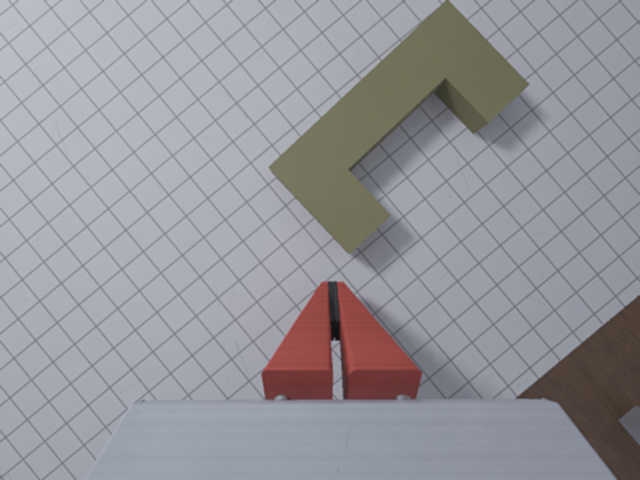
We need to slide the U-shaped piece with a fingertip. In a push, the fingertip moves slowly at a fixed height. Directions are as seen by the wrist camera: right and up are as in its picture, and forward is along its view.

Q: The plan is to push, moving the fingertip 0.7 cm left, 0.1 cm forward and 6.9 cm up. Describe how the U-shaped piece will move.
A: It slides, and turns clockwise by about 15° (seen from above).
